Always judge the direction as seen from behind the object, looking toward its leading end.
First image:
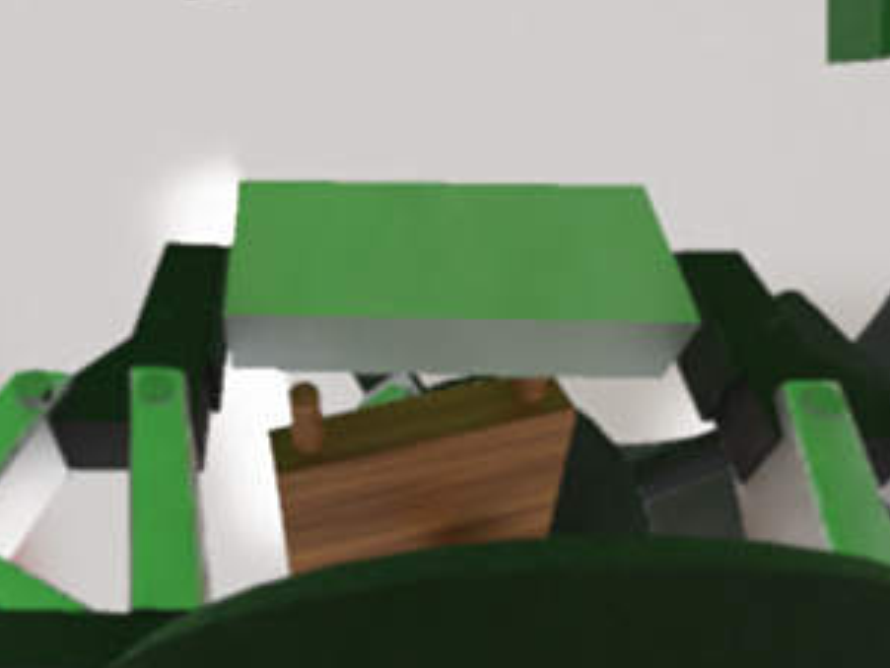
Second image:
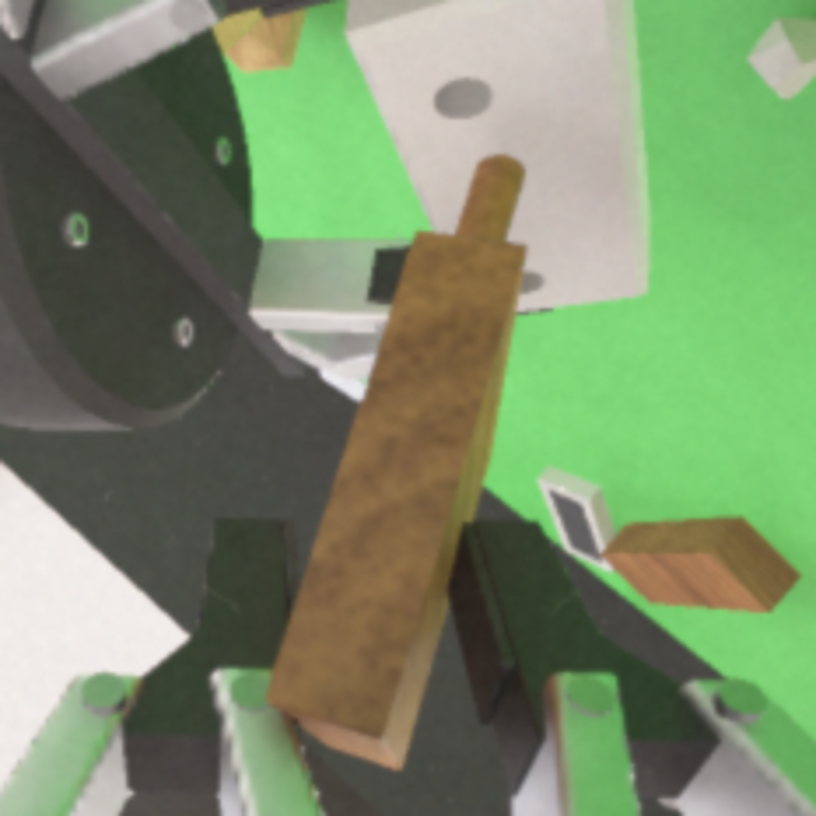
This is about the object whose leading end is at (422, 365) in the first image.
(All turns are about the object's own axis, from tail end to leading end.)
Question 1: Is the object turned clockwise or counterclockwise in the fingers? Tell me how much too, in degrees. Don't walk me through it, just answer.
Counterclockwise, 14°
